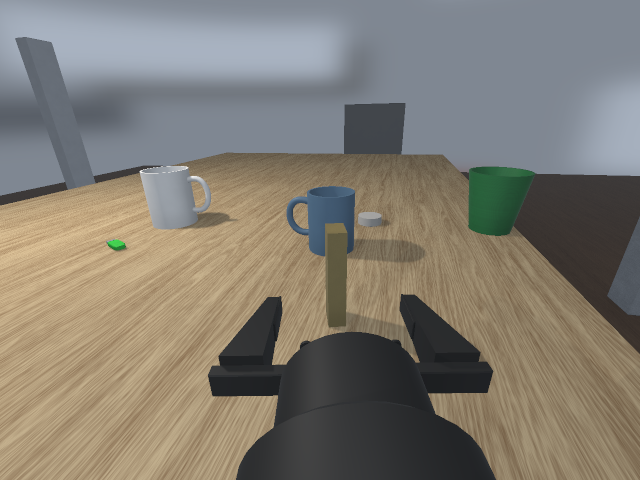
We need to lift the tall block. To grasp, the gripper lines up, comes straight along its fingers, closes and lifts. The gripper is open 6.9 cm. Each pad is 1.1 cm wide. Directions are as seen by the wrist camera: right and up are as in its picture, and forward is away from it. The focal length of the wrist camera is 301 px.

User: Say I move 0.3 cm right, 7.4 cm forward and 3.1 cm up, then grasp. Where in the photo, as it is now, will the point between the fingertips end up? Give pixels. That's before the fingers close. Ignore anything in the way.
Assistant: [338, 247]

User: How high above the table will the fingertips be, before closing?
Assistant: 8.4 cm

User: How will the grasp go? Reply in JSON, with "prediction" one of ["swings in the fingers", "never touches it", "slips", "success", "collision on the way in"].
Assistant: {"prediction": "never touches it"}

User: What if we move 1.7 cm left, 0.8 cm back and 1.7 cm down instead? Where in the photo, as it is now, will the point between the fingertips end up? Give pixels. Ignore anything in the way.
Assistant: [312, 337]

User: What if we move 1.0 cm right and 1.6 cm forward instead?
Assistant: [354, 297]

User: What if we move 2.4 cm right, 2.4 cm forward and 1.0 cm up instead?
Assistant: [374, 280]

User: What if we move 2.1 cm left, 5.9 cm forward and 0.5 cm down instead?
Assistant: [308, 293]
